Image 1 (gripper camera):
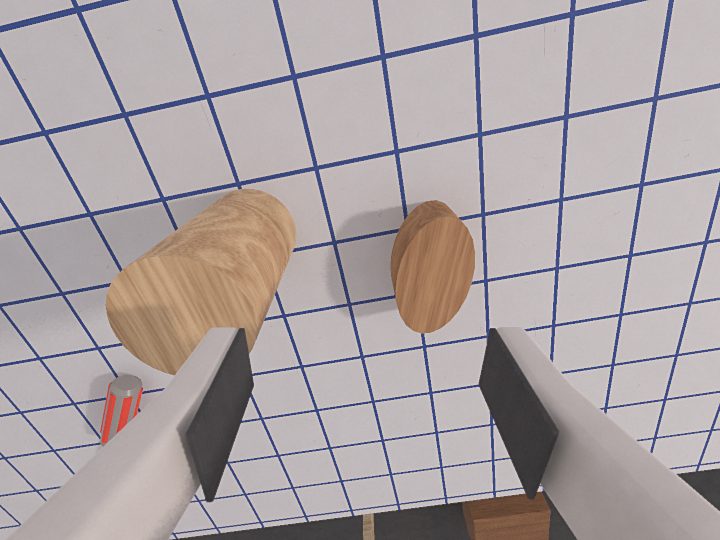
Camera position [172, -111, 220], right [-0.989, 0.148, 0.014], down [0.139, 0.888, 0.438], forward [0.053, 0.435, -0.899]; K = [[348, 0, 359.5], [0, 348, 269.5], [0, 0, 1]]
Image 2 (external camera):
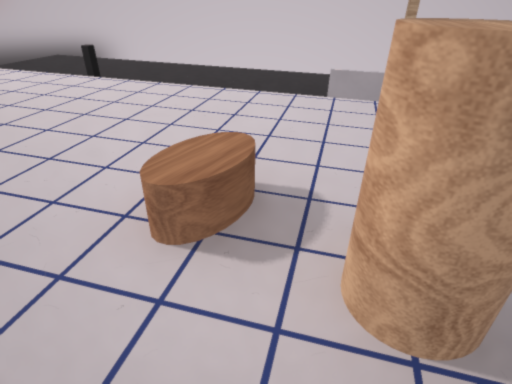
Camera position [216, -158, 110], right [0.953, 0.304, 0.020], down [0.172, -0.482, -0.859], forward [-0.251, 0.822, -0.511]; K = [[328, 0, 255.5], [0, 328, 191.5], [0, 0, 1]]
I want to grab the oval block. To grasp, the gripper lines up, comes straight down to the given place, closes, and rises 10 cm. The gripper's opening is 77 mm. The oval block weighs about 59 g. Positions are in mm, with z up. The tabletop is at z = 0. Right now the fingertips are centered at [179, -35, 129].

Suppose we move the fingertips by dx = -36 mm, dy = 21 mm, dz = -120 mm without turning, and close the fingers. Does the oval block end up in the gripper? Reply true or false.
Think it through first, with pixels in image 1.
Open fingertips: [361, 254] and [477, 254]
Their height above the table: 10 mm
Way in: clear.
The fingers overlap it by 26 mm from their tips.
Width at the pads: 45 mm
Once gripped, the pads press on it head-on.
Weight: about 59 g
Center of mass: [429, 267], 5 mm horizontally from the middle of where it's gripped
The pads can hold that.
Answer: true
